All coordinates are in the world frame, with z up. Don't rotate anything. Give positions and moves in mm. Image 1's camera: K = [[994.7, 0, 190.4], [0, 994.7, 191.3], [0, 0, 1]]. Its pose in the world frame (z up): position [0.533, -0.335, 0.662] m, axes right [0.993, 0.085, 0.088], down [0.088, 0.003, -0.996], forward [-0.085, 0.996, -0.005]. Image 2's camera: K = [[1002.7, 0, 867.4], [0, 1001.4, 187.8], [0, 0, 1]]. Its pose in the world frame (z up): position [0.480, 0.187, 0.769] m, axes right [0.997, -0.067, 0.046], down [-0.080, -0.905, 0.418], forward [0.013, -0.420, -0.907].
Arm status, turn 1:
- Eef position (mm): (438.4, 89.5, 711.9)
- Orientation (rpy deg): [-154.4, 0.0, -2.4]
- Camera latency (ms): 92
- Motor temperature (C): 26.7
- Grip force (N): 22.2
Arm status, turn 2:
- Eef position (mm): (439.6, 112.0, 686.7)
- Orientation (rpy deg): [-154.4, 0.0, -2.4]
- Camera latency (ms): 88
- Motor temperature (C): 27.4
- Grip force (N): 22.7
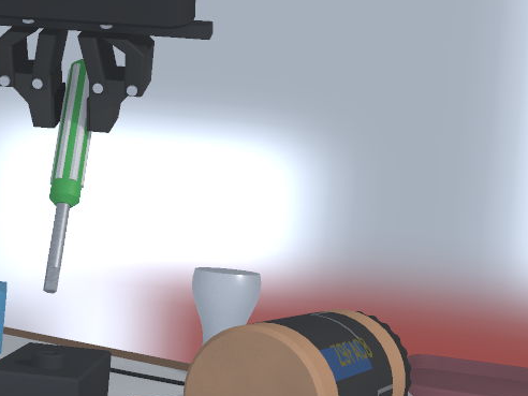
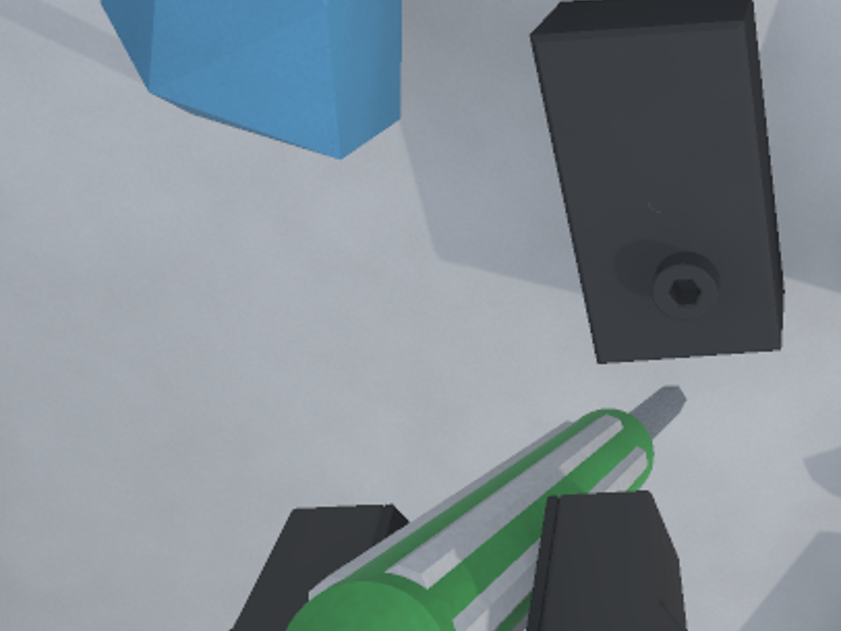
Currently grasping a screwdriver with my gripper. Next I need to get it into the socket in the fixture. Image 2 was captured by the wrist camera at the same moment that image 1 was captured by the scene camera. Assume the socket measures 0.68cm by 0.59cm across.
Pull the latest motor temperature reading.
27.4 C
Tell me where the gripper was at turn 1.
(438.4, 89.5, 711.9)
